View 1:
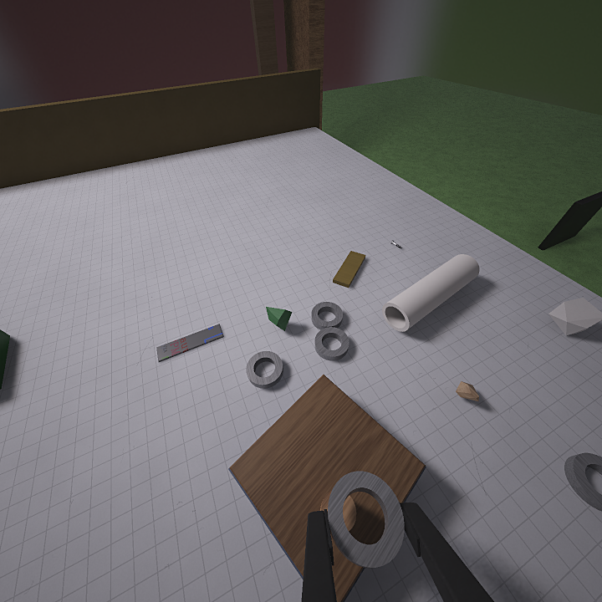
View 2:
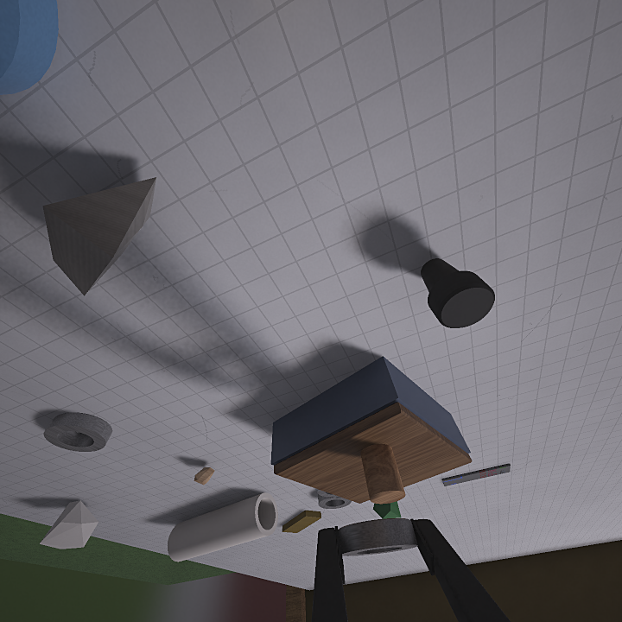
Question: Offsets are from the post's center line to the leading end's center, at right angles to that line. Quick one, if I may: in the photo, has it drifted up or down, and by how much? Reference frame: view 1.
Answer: Down, 2.6 mm

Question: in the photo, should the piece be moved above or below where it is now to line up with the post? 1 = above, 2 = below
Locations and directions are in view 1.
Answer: 1

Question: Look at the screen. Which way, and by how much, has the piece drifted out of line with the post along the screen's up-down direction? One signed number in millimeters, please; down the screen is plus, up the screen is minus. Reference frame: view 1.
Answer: +2.6 mm

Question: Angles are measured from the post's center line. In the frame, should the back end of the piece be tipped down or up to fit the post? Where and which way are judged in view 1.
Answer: down

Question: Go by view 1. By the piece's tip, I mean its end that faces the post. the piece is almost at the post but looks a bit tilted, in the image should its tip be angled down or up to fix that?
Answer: its tip should be angled up.

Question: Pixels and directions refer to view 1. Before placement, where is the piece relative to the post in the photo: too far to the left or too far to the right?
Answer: It's too far to the right.
